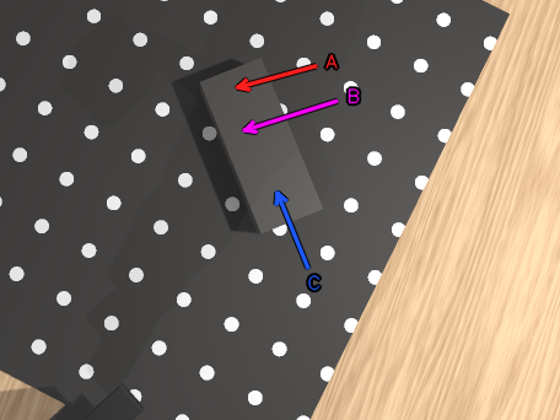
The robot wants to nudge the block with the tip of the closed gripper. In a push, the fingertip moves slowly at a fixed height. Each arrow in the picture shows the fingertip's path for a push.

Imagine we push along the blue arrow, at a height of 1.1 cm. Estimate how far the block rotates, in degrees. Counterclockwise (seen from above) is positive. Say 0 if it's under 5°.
0
